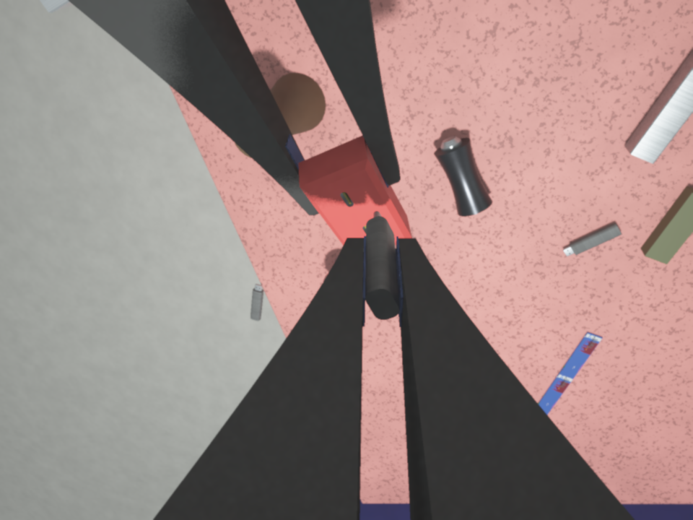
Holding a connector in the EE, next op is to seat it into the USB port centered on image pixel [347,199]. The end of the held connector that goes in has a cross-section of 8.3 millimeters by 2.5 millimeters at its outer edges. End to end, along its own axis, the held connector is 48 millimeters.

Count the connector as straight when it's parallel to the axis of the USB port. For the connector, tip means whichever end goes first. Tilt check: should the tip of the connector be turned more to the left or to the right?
left
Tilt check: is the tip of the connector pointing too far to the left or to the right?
right
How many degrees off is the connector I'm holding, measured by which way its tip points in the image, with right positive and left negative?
5°
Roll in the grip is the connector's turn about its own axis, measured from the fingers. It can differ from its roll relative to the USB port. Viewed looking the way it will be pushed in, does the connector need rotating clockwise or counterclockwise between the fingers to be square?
clockwise
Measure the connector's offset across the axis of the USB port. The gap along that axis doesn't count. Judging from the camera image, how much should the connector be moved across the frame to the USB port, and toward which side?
11 mm toward the left
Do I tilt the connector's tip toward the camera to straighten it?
Yes.
